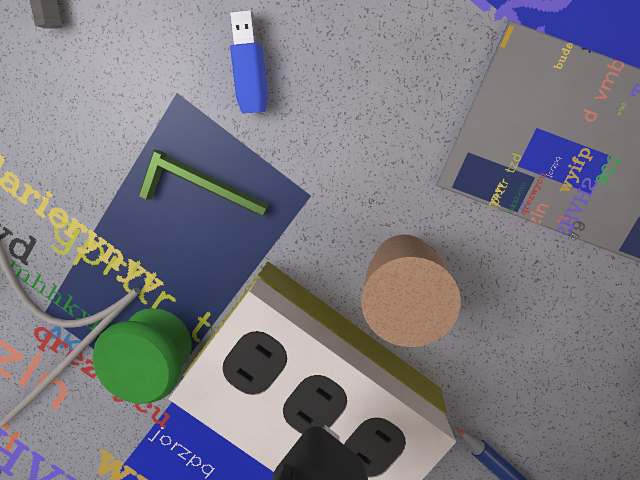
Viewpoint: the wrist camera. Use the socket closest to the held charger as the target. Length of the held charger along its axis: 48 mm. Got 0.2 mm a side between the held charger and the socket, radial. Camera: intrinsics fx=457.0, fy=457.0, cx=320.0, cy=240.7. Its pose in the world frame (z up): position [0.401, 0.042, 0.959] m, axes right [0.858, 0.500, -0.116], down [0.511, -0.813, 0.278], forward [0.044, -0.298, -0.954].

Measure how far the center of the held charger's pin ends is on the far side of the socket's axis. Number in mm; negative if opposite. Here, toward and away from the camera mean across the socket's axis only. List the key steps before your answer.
Tip at (319, 445), socket at (314, 406)
Gap along the axis ≈ 22.9 mm
Pushed straight in, it lands at (321, 410)
Its miss has a component of 4.0 px farther from the camera
Scale that way ≈ 2.3 px/mm
Offset = 4.0 / 2.3 = 1.7 mm
Final answer: 1.7

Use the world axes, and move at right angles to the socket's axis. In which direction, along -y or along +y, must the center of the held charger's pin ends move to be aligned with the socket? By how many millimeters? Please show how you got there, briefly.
Move right ≈ -2.9 mm, along [0.89, 0.45, -0.08]
Move farther from the camera ≈ -1.8 mm, along [0.45, -0.88, 0.12]
y: -2.9 × 0.45 + -1.8 × -0.88 = 0.3 mm
Final answer: 0.3 mm +y

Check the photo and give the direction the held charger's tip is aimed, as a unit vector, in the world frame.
[0.04, -0.30, -0.95]

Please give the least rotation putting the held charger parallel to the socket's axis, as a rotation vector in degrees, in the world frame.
[9, 3, -1]

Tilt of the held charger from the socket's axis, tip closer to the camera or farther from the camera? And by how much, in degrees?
10 degrees farther

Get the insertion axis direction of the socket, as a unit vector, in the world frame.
[-0.01, -0.14, -0.99]

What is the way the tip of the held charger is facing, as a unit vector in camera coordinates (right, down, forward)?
[0.00, 0.00, 1.00]

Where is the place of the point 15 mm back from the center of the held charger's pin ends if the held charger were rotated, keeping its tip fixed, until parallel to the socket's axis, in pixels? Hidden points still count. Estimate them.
(318, 474)
